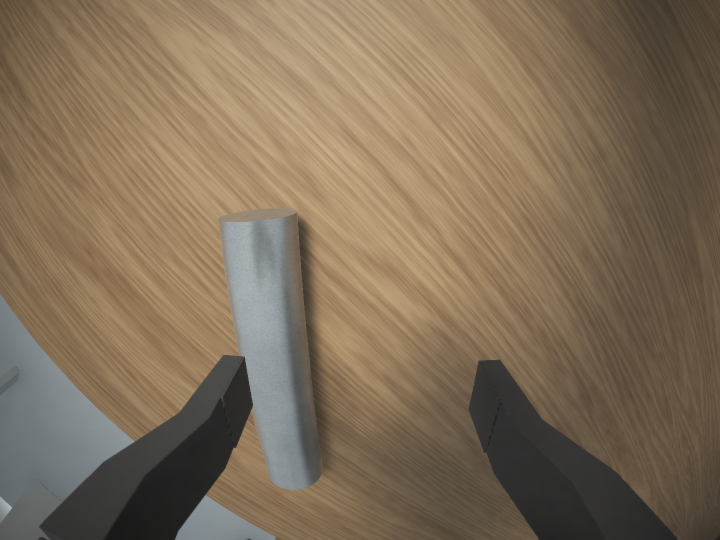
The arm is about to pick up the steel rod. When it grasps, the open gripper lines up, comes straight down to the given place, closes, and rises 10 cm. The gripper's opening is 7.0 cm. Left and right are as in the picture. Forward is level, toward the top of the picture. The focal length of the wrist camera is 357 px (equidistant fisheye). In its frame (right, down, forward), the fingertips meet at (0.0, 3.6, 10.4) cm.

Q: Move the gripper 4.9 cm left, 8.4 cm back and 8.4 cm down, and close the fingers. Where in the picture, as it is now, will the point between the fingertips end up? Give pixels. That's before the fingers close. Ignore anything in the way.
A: (284, 410)

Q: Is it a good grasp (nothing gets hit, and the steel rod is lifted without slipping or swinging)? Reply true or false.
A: false

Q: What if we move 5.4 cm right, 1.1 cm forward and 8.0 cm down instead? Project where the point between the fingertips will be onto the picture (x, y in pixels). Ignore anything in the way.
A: (469, 270)

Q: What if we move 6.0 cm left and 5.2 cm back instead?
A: (213, 476)

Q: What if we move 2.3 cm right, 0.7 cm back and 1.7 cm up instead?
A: (443, 443)

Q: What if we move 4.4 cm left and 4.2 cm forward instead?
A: (202, 255)
